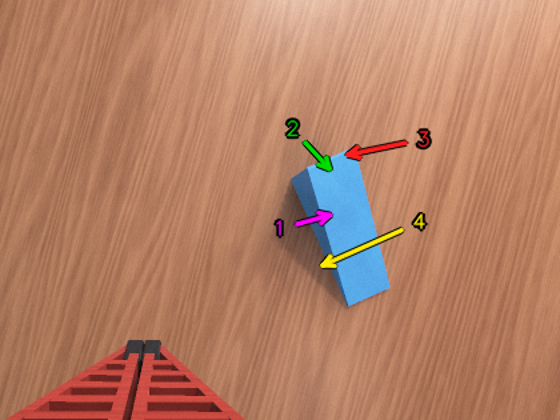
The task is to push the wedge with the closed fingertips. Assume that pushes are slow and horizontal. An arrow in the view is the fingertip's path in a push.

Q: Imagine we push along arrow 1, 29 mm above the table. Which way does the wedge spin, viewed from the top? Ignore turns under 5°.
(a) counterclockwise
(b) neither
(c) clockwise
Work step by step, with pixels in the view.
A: The push goes from (296, 224) to (330, 215).
In the view, it goes mostly right.
The center of mass is at (338, 212). Projected to the push's height, it's at (343, 210).
The push's line passes through the center of mass.
Pushing right, through the center of mass, slides it with almost no turn.
Answer: b
